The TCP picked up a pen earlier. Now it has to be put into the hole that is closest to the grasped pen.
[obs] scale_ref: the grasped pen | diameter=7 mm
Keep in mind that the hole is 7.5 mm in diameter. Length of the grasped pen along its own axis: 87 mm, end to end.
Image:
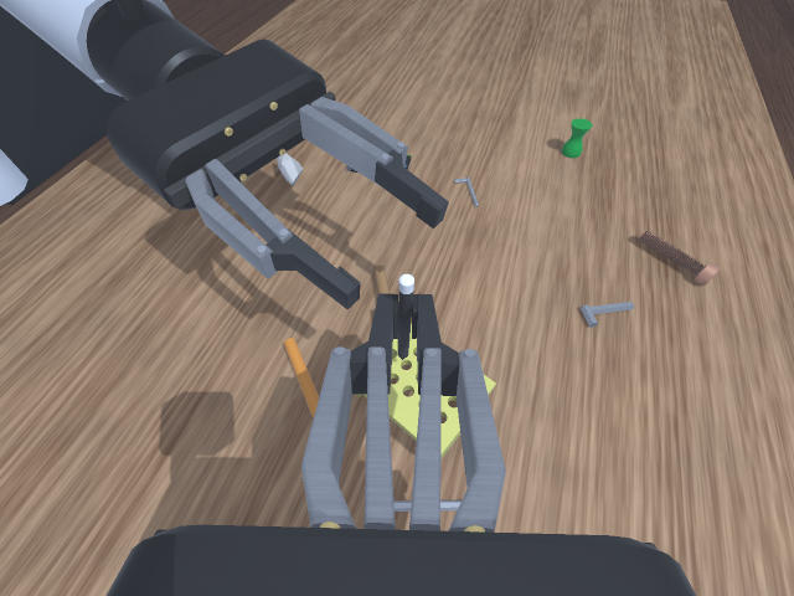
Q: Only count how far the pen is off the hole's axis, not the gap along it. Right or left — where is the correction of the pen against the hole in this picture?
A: Right
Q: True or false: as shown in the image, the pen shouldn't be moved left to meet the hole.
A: True
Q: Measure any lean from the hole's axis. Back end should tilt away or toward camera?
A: away
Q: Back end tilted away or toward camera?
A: toward
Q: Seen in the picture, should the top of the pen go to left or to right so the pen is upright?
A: left
